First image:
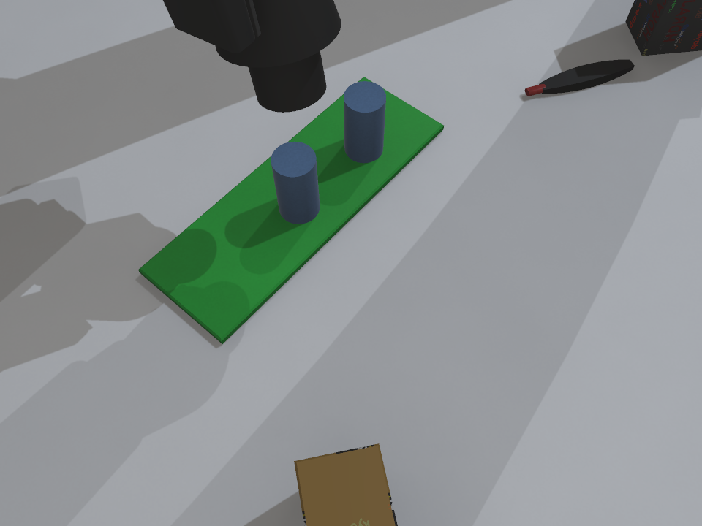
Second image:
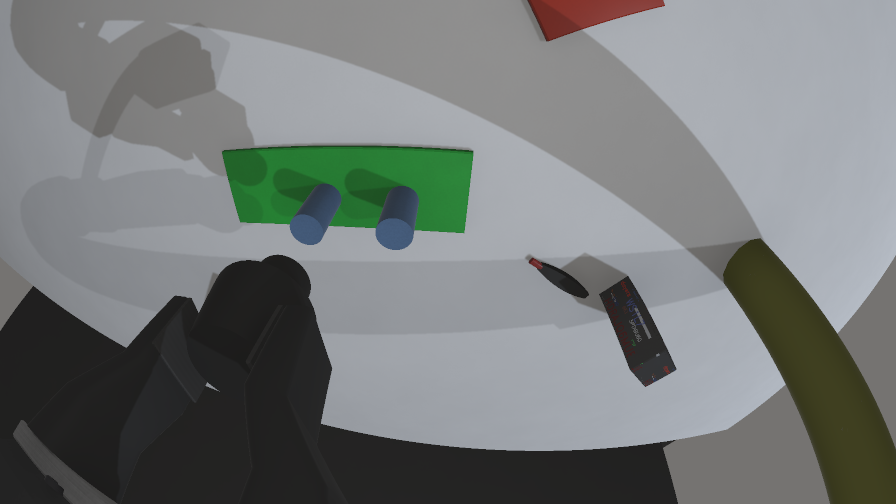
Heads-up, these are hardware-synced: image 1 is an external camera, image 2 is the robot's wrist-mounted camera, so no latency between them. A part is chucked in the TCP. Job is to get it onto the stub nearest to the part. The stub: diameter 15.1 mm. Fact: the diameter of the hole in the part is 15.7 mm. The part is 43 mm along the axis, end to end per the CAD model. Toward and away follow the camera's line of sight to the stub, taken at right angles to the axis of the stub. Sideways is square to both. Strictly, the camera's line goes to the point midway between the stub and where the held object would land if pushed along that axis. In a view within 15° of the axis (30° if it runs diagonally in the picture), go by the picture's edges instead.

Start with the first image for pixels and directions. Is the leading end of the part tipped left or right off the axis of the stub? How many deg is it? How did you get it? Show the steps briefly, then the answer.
Leading end at [291, 91]
20 mm back along its center line: [277, 28]
If it were straight, that would be at [285, 37]
The difference has a component of 7.5 px left
At about 3.72 px/mm, that's 7.5 / 3.72 = 2.0 mm
Its rear end leans asin(2.0 / 20) = 6° that way, so its leading end points right
Final answer: Right, 6 degrees

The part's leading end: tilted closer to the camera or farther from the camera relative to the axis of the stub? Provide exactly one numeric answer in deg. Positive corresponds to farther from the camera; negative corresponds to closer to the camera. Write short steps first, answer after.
If it were straight, the part would be seen about 45° from end-on
It's seen about 58° from end-on
Its rear end leans 58 - 45 = 13° farther from the camera, so its leading end points closer to the camera
Final answer: -13

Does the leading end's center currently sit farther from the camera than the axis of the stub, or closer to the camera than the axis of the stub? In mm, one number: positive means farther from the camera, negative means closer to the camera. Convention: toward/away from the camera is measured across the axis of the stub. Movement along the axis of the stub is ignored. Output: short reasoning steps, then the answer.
The first image: leading end at [291, 91], stub at [293, 159]
The second image: leading end at [283, 281], stub at [306, 230]
Let g be the gap along the axis, d the offset away from the first image's camera, and s the offset to the right in the first image
s ≈ 1.9 mm
In the first image it looks 19.4 mm out along the axis: 0.64 g + 0.77 d - 0.01 s = 19.4
In the second image it looks 19.4 mm out along the axis: 0.66 g - 0.75 d + 0.07 s = 19.4
Solving: g = 29.8 mm, d = 0.5 mm
Final answer: +0.5
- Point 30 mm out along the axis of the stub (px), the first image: [285, 93]
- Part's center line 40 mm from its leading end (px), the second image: [233, 360]
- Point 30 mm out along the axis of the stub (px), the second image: [278, 279]
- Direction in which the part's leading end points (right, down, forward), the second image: [-0.08, -0.41, 0.91]
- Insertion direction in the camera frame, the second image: [0.01, -0.61, 0.79]
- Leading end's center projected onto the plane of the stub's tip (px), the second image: [310, 232]
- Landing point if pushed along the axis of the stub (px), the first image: [299, 157]

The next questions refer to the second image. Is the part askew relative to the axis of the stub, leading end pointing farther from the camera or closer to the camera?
Farther

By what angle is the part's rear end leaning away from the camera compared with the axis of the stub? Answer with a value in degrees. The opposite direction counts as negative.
-13
